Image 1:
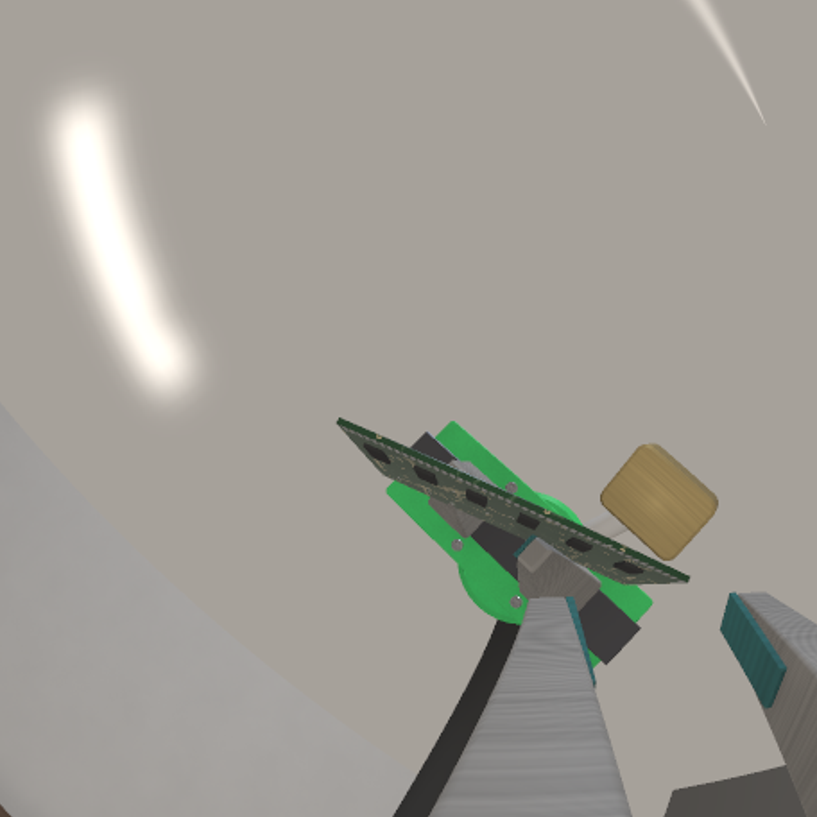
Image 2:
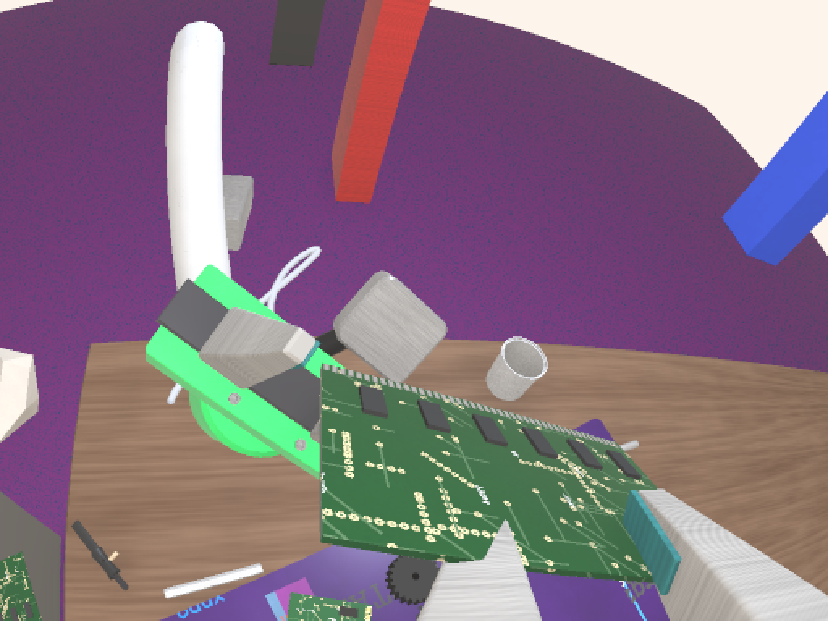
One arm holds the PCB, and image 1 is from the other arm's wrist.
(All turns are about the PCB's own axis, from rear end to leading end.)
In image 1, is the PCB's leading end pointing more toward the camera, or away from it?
toward
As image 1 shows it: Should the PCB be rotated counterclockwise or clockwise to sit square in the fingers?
clockwise
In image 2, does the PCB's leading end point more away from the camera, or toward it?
away
